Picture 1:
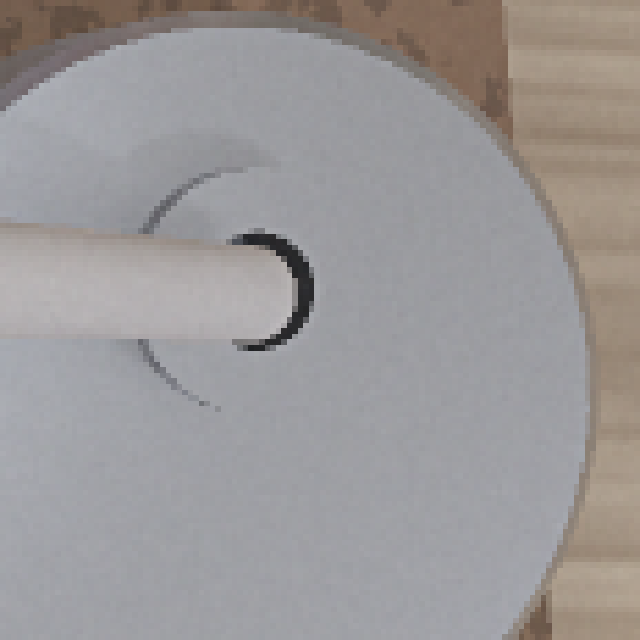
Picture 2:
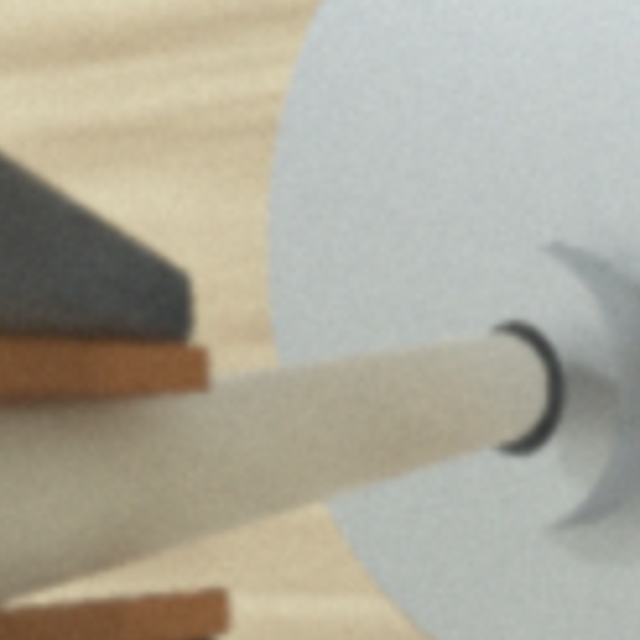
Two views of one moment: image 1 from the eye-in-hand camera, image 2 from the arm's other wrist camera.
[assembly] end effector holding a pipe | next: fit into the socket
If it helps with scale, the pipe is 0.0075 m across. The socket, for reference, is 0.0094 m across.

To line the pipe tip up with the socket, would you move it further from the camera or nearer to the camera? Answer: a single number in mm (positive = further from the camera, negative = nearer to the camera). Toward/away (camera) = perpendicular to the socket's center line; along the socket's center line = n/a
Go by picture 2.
1.4
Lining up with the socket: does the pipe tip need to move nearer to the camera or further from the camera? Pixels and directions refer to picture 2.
further
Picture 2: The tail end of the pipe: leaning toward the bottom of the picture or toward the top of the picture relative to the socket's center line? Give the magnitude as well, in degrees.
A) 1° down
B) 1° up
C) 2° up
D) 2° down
D
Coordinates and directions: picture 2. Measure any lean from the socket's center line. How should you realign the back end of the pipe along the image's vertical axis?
Tilt it up
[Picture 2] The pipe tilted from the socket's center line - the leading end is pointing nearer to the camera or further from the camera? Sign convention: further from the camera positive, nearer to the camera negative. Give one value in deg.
34
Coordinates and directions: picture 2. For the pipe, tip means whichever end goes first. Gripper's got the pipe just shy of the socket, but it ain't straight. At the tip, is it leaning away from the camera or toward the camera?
Away
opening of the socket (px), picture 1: [257, 291]
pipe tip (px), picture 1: [251, 294]
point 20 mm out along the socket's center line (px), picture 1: [323, 302]
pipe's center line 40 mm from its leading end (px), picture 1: [40, 281]
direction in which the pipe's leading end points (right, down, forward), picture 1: [0.31, 0.06, 0.95]
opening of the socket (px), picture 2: [516, 388]
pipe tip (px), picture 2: [493, 388]
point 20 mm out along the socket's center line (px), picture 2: [294, 400]
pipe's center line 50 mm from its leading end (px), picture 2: [307, 432]
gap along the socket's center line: 3.6 mm
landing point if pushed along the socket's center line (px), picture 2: [530, 386]
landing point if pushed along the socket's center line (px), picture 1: [240, 292]
